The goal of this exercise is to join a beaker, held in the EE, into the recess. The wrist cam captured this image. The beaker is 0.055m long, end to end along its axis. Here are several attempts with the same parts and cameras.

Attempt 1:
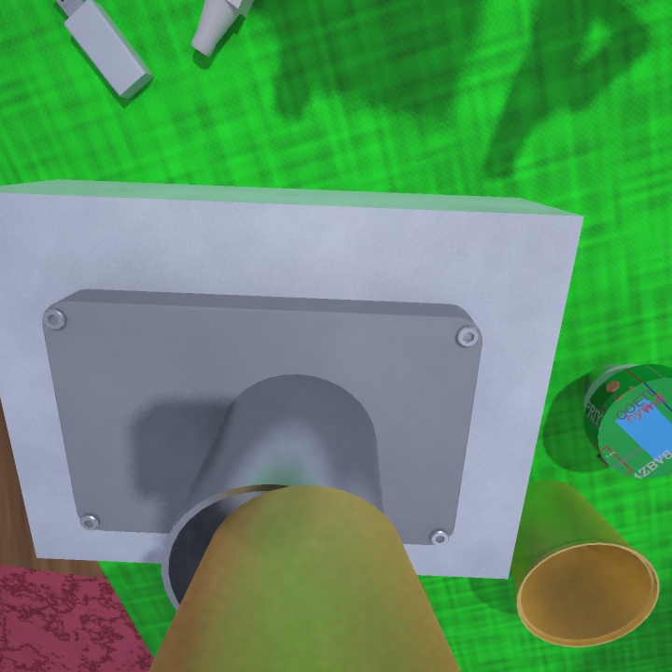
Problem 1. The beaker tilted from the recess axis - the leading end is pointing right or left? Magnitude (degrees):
3.7° left

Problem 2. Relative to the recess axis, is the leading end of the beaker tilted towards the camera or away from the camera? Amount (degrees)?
3.6° away

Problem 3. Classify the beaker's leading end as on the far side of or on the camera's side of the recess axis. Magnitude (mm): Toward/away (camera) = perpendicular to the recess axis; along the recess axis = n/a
5.8 mm to the camera's side
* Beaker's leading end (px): (306, 571)
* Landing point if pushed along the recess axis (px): (306, 564)

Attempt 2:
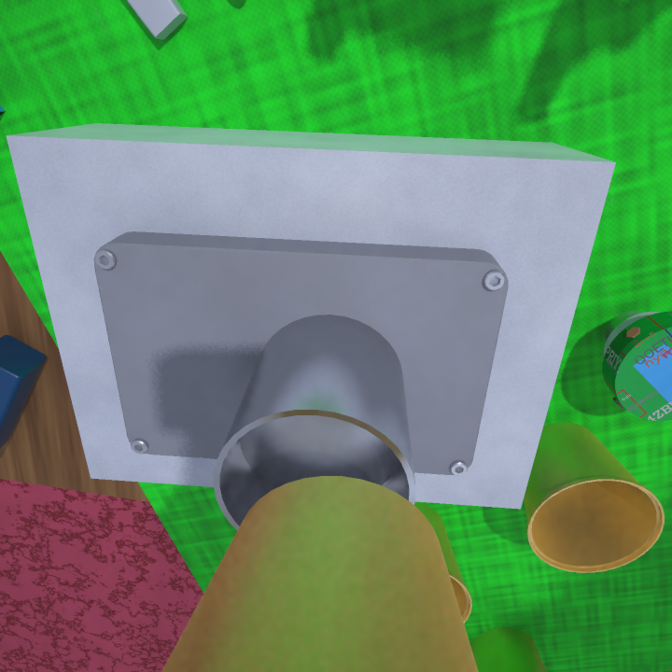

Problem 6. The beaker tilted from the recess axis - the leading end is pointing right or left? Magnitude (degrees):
1.6° right

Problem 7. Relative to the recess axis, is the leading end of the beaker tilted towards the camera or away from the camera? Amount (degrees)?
2.2° away

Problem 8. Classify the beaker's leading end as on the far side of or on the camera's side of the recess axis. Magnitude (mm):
3.1 mm to the camera's side
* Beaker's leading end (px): (337, 556)
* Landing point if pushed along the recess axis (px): (342, 487)

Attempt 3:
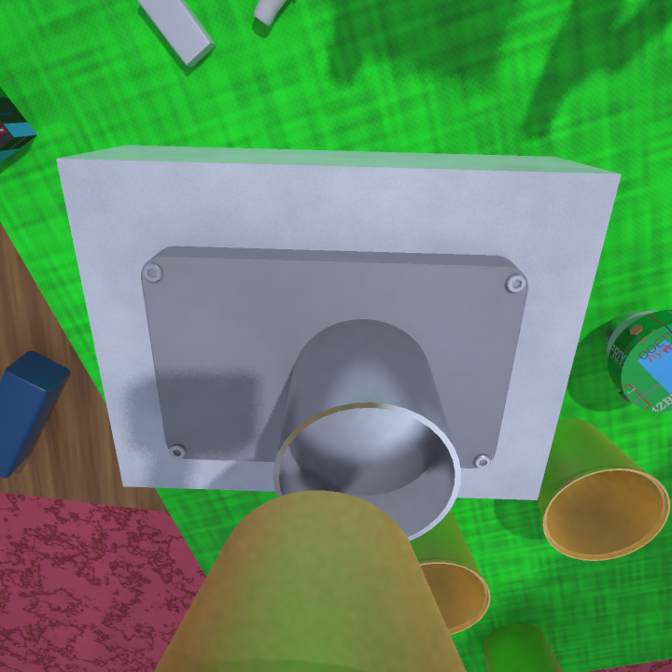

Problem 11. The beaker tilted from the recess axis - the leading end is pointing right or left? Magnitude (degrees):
1.2° left

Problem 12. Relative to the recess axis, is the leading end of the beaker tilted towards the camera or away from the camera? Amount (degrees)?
10.5° away

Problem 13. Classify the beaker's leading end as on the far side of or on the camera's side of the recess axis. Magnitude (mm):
0.2 mm to the camera's side
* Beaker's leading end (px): (318, 578)
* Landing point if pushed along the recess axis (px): (324, 480)

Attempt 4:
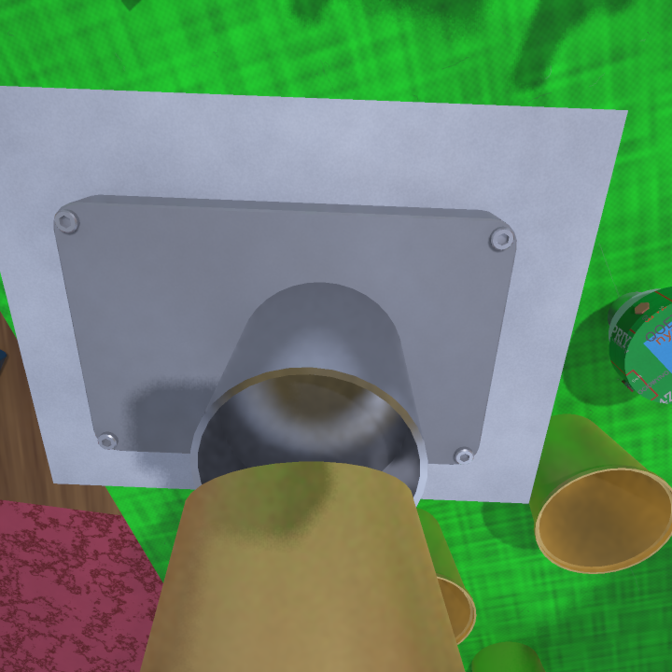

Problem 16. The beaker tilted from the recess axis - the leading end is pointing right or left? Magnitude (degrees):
7.5° left

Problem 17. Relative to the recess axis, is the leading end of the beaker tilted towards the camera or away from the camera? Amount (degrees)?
26.4° towards

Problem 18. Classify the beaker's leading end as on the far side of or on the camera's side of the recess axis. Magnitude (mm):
0.8 mm to the camera's side
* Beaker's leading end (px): (300, 510)
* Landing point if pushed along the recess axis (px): (305, 468)
